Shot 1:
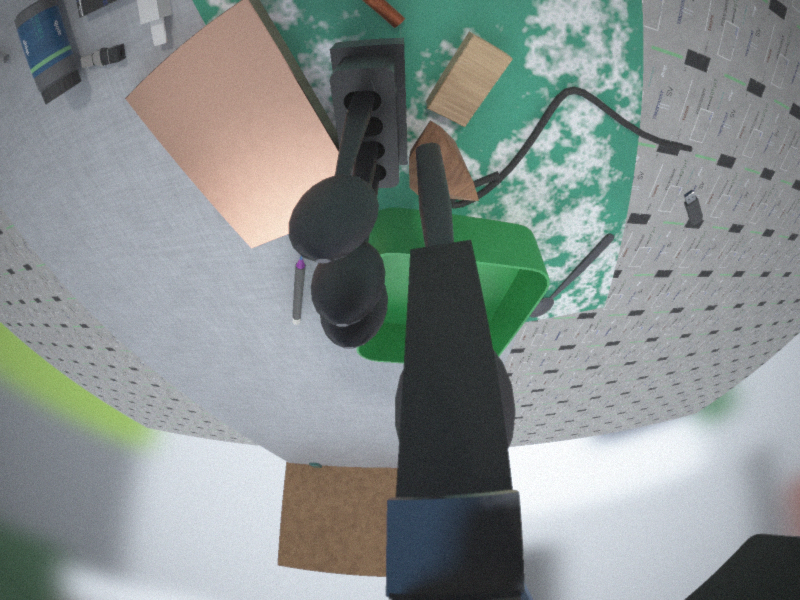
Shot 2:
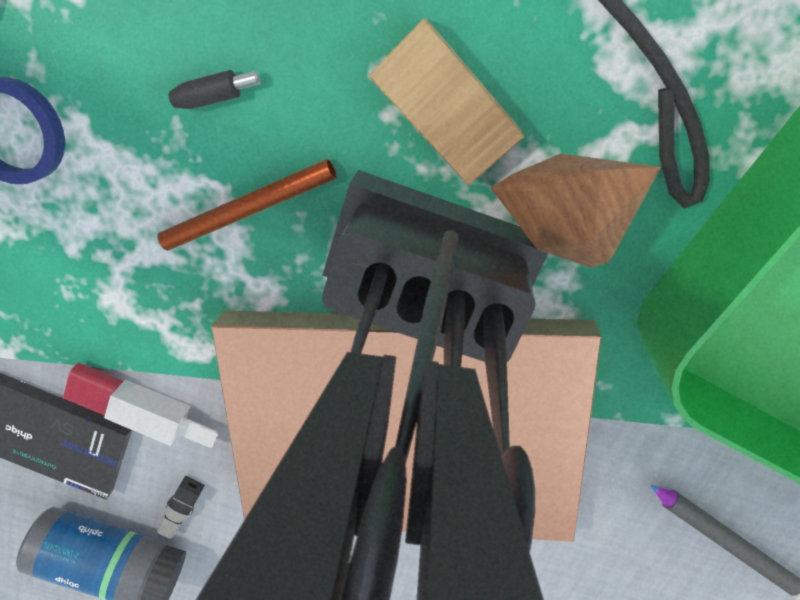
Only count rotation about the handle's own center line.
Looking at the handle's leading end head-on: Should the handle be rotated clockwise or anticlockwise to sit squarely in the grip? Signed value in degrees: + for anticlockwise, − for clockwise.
0
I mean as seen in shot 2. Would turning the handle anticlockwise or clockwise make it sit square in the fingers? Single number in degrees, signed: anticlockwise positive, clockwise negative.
0
